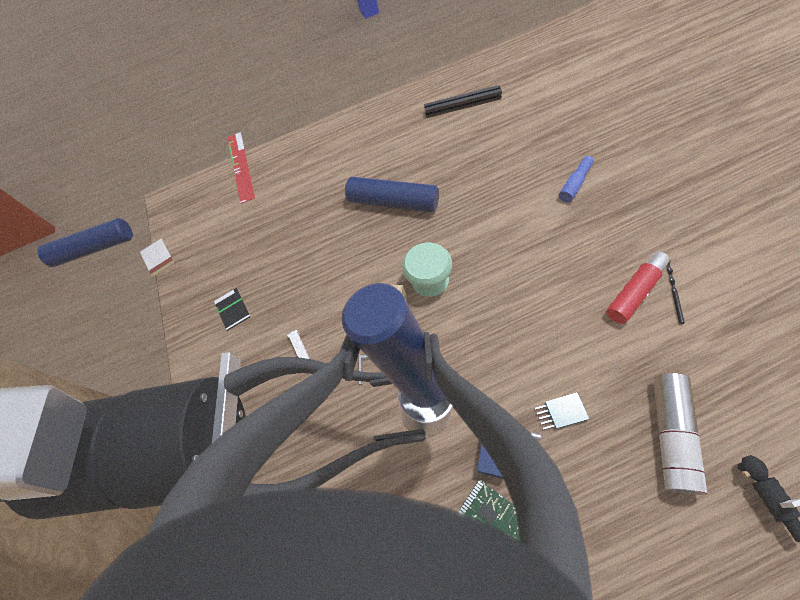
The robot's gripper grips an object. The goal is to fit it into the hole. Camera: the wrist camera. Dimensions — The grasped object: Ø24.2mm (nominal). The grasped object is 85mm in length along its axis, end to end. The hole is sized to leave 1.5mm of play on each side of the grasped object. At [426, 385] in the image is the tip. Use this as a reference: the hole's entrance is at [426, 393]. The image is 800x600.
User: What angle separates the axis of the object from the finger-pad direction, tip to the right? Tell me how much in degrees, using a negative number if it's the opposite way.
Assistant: 14

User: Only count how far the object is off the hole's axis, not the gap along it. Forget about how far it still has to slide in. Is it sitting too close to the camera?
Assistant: No

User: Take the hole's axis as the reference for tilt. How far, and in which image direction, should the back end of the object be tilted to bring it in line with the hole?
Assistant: 14° to the right

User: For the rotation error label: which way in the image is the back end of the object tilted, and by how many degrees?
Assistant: Left, 14°

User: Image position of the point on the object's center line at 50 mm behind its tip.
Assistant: [399, 348]

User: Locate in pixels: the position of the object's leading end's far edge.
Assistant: [427, 367]

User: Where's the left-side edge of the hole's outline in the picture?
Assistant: [400, 391]

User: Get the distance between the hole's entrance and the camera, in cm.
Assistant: 23.2 cm

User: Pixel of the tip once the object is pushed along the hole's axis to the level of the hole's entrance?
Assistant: [426, 390]

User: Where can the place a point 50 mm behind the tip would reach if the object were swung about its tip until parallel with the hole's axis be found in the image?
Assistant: [429, 348]
